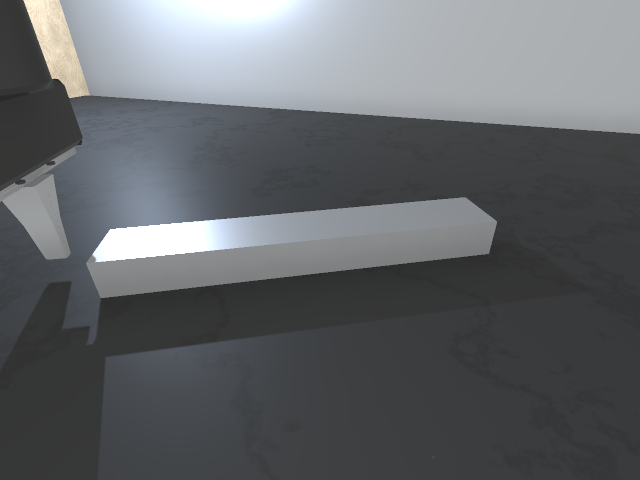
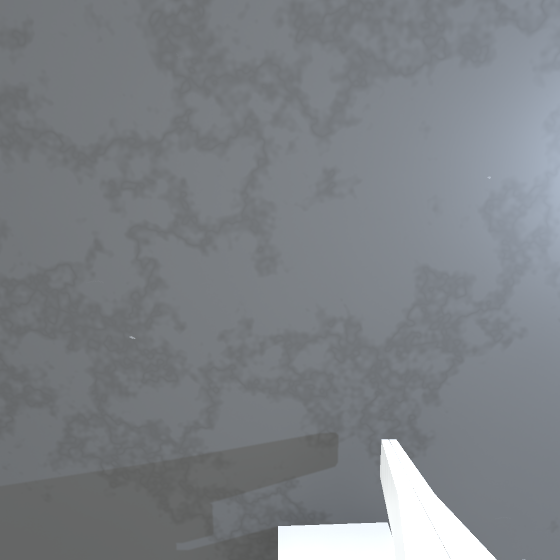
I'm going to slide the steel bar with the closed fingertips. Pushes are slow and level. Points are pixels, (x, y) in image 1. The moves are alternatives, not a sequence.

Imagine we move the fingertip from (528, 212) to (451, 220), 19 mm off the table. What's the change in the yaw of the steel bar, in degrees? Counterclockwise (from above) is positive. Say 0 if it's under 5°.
0

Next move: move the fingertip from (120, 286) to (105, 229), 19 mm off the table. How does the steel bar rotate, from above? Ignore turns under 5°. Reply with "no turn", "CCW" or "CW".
CW

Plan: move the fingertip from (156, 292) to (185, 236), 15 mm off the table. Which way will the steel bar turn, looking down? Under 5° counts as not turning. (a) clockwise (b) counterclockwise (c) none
a
